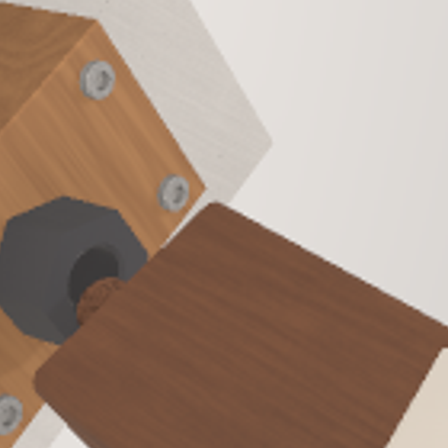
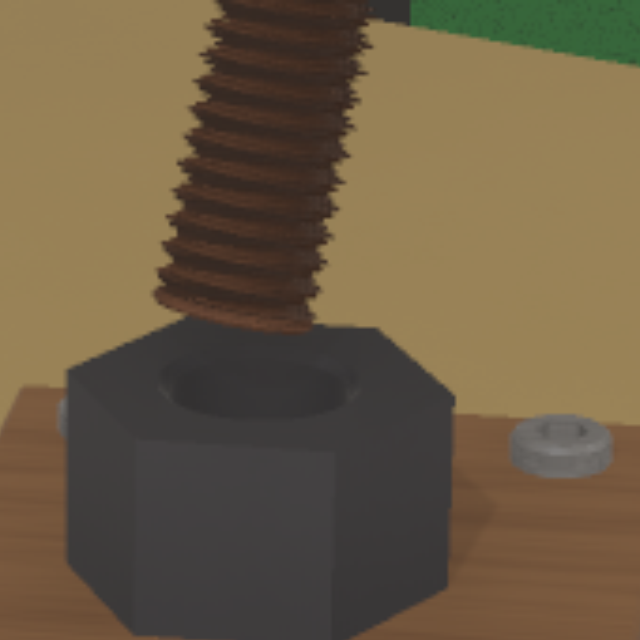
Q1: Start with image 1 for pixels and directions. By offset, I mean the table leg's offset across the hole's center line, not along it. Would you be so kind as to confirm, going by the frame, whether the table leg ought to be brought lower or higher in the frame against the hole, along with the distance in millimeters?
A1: Higher, 2.9 mm
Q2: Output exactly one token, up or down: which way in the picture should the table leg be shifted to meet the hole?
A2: up
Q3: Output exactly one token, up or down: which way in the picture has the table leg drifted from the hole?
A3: down
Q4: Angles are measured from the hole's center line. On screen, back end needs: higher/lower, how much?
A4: Higher, 9°
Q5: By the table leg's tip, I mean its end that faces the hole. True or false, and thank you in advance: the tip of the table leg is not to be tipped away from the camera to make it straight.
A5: True
